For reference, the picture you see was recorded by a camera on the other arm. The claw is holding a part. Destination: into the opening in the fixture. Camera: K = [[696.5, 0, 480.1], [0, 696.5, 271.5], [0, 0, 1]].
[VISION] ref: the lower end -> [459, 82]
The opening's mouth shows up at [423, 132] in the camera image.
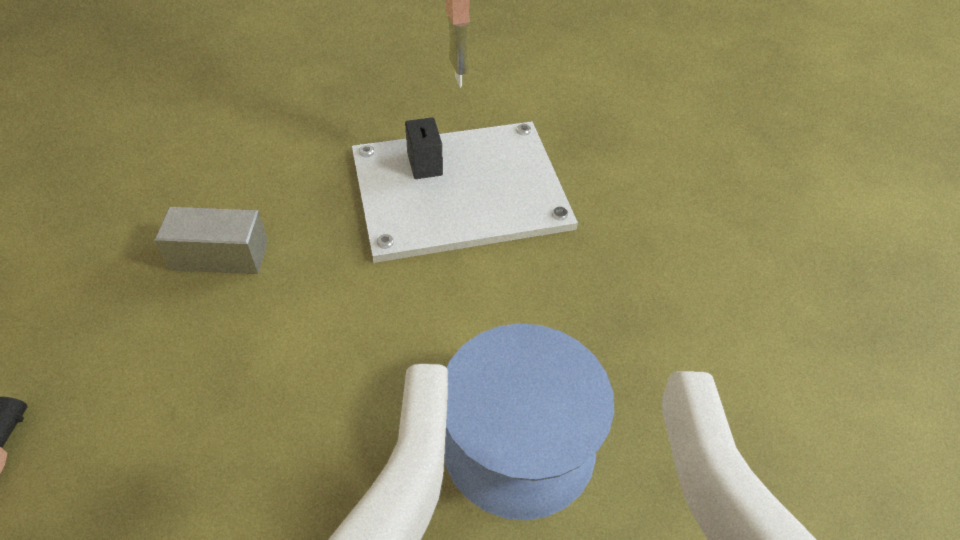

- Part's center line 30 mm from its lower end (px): [457, 4]
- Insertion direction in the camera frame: [-0.03, 0.63, 0.77]
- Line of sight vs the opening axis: 51°
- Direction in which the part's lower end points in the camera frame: [0.00, 0.64, 0.77]
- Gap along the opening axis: 27 mm
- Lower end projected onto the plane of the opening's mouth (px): [459, 141]
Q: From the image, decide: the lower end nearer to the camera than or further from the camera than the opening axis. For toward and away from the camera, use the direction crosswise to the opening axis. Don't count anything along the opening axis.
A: Nearer
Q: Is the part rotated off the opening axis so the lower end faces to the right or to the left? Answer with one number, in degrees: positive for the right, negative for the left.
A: 1
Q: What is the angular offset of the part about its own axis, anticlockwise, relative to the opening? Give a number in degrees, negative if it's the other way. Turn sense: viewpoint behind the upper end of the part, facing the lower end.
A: 4
